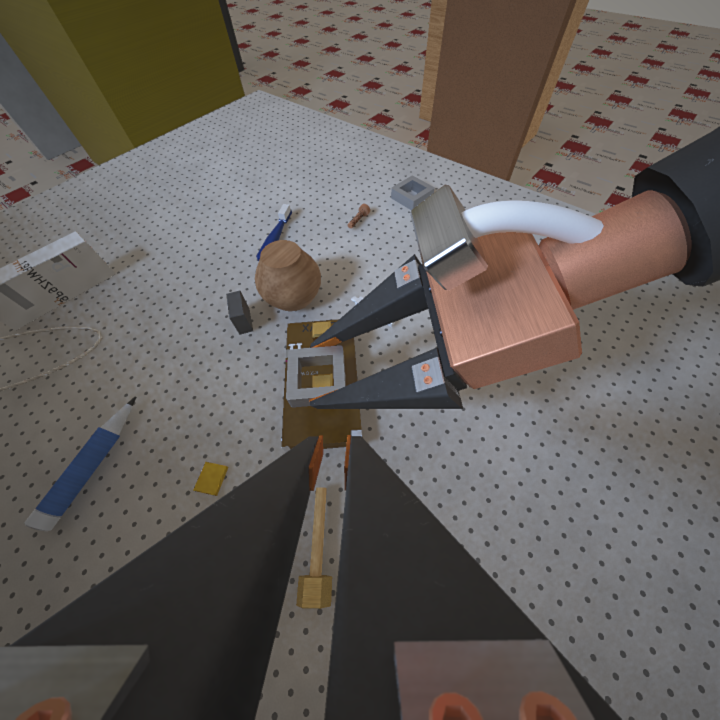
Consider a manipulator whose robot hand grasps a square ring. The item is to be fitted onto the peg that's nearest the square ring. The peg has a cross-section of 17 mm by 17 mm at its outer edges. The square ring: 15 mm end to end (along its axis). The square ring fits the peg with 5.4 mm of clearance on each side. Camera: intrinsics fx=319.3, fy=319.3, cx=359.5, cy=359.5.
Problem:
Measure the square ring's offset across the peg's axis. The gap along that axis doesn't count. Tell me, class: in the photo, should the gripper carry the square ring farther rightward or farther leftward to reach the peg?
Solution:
It should carry it farther rightward.

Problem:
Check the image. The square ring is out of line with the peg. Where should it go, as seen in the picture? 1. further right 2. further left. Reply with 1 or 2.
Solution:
1
